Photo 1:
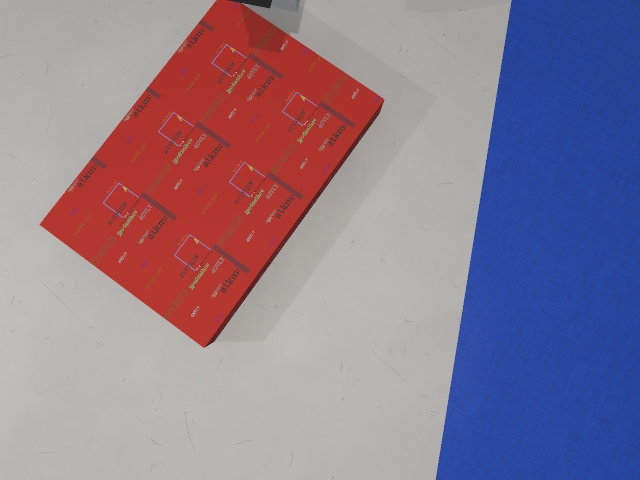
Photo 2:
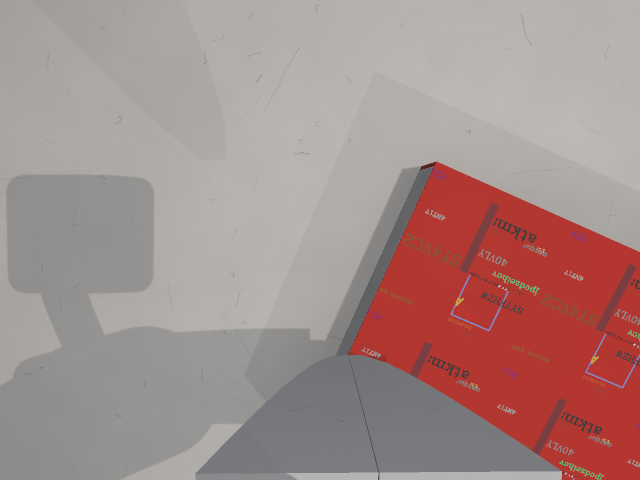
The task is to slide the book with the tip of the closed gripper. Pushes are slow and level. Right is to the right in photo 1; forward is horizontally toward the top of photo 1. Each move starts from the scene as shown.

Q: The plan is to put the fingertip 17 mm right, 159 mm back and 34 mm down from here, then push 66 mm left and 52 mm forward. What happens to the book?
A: It slides along with almost no turn.

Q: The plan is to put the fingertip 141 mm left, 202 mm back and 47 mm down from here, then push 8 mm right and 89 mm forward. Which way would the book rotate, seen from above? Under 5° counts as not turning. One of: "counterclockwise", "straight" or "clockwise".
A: clockwise

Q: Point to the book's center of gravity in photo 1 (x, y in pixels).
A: [218, 166]

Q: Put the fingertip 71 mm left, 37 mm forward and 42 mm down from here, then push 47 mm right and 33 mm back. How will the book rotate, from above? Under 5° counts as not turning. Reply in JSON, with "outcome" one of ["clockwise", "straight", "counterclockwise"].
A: {"outcome": "clockwise"}

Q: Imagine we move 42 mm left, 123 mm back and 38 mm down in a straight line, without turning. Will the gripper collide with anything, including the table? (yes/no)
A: yes

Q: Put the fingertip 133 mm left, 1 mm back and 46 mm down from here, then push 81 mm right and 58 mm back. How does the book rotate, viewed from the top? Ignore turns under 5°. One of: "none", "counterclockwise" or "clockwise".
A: clockwise

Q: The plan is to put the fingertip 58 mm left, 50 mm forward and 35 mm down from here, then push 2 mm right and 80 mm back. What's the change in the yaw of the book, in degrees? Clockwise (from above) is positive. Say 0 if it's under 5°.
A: 15

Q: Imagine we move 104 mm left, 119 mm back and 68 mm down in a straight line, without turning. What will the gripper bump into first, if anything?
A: The book

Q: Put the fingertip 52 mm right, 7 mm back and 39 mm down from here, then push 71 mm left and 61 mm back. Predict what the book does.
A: It slides along with almost no turn.

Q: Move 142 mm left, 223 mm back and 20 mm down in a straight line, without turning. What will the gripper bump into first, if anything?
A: Nothing

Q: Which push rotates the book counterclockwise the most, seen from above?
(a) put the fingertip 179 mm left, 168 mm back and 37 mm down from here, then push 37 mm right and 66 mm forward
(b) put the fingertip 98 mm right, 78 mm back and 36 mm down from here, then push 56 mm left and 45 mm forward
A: (b)

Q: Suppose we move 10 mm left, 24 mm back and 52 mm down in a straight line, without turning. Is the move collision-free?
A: No
